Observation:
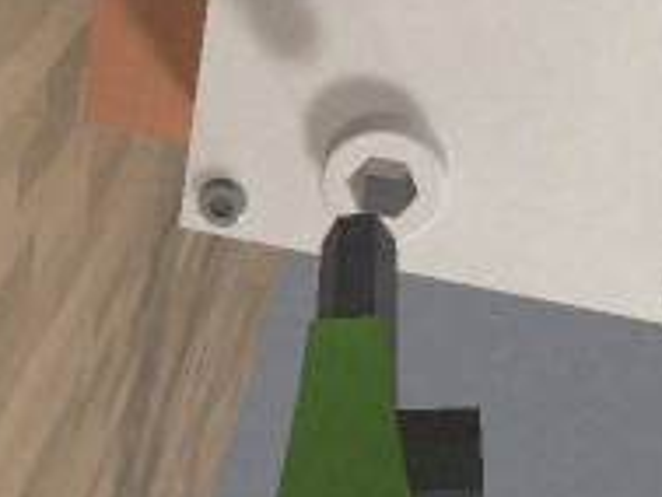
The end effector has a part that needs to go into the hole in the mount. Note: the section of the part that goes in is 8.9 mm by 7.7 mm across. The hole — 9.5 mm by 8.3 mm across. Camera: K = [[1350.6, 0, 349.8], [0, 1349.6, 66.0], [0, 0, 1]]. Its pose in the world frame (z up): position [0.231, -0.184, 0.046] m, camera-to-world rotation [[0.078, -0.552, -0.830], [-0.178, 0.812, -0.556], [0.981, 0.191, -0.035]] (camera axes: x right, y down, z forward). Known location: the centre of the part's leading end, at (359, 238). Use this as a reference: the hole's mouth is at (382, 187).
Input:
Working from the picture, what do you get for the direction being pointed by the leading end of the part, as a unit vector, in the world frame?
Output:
[-0.46, -0.88, -0.10]
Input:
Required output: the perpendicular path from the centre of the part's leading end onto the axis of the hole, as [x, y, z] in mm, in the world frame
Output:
[0.2, -0.2, 1.7]
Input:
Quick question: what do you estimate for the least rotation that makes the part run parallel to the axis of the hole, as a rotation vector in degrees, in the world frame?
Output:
[-5, 3, -5]
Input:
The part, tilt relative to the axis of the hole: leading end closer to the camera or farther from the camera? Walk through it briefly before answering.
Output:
If it were straight, the part would be seen about 31° from end-on
It's seen about 36° from end-on
Its rear end leans 36 - 31 = 5° farther from the camera, so its leading end points closer to the camera
So: closer
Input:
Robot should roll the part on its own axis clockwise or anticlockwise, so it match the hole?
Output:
clockwise
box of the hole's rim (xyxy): [347, 156, 418, 218]
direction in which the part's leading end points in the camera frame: [0.03, -0.48, 0.87]
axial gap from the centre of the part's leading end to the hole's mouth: 12.9 mm
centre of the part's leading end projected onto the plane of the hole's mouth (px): (369, 187)
